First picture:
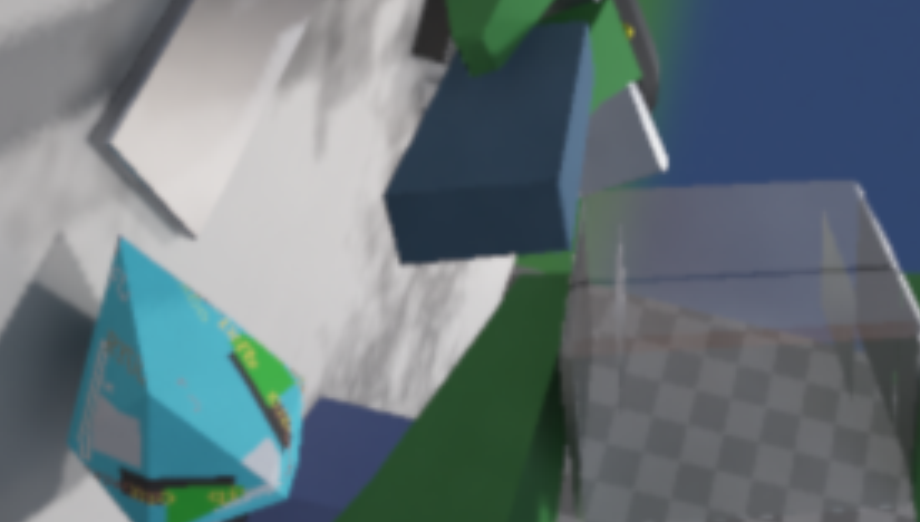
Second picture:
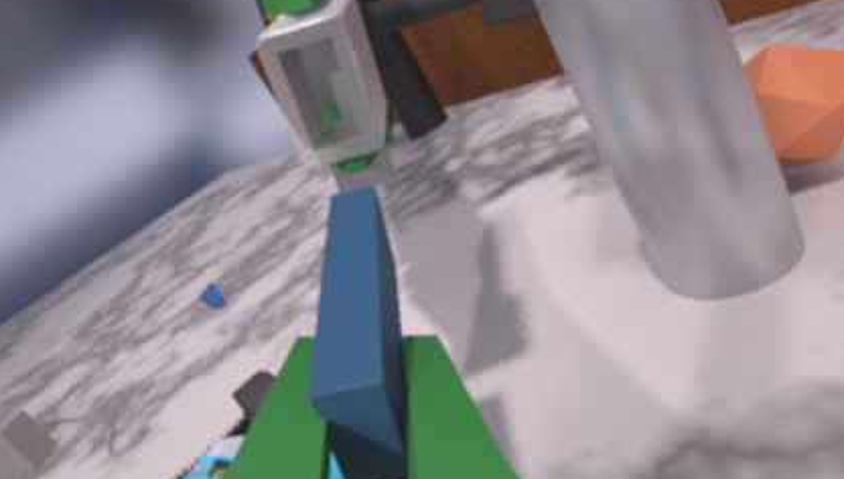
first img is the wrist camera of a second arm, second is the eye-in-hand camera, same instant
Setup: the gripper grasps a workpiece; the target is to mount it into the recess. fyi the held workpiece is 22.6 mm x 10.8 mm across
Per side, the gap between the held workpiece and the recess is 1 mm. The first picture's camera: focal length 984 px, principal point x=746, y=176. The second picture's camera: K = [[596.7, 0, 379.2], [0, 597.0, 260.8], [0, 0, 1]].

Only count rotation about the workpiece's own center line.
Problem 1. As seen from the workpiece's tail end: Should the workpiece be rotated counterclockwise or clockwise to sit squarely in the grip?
clockwise
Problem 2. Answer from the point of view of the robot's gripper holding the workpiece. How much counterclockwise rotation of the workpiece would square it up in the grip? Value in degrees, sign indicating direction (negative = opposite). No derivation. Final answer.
-14
